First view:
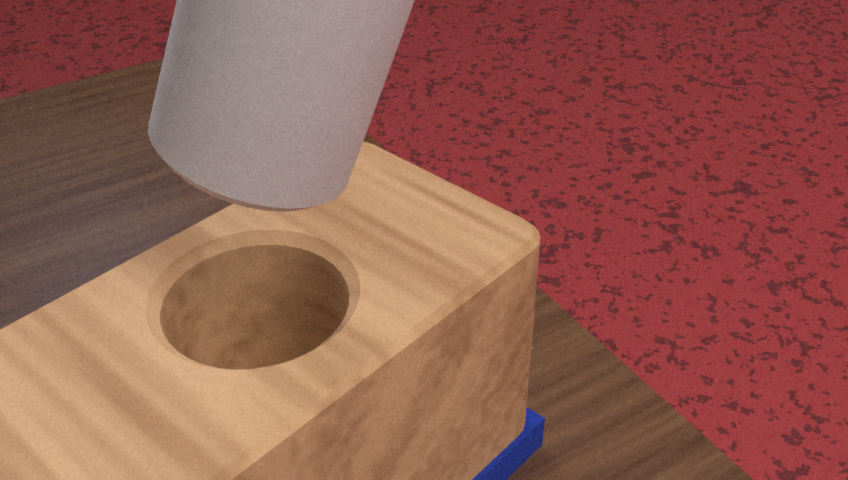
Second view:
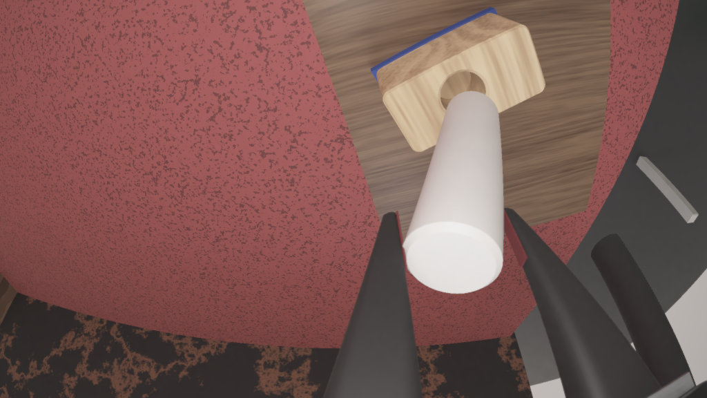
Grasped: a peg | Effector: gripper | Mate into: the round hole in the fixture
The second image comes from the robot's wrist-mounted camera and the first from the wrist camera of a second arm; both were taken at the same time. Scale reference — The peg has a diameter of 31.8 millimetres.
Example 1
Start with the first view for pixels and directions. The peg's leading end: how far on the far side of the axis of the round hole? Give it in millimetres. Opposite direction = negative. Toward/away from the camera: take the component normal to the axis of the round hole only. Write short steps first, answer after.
The first view: tip at (248, 160), round hole at (254, 293)
The second view: tip at (472, 115), round hole at (464, 95)
Let g be the gap along the axis, d the offset away from the first view's camera, and s the offset to the right in the first view
s ≈ 2.4 mm
In the first view it looks 20.8 mm out along the axis: 0.77 g + 0.64 d - 0.01 s = 20.8
In the second view it looks -4.0 mm across the axis (right is positive): -0.74 d - 0.67 s = -4.0
Solving: g = 24.4 mm, d = 3.2 mm
Answer: +3.2
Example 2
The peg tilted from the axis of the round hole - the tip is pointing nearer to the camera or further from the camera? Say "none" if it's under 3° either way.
none
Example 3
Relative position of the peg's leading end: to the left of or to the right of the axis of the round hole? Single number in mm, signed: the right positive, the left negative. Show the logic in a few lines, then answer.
Tip at (248, 160), round hole at (254, 293)
Gap along the axis ≈ 24.5 mm
Pushed straight in, it lands at (266, 279)
Its miss has a component of 14.4 px to the right
Scale that way ≈ 5.89 px/mm
Offset = 14.4 / 5.89 = 2.4 mm
Answer: +2.4
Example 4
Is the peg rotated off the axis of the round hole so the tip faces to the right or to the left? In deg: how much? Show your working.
Tip at (248, 160)
20 mm back along its center line: (282, 46)
If it were straight, that would be at (231, 43)
The difference has a component of 50.8 px to the right
At about 6.92 px/mm, that's 50.8 / 6.92 = 7.3 mm
Its rear end leans asin(7.3 / 20) = 21° that way, so its tip points to the left
Answer: 21° left
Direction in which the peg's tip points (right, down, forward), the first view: [-0.35, 0.80, 0.49]
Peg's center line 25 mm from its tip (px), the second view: (470, 133)
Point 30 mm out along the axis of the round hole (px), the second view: (480, 114)
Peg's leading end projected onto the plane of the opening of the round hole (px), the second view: (460, 99)
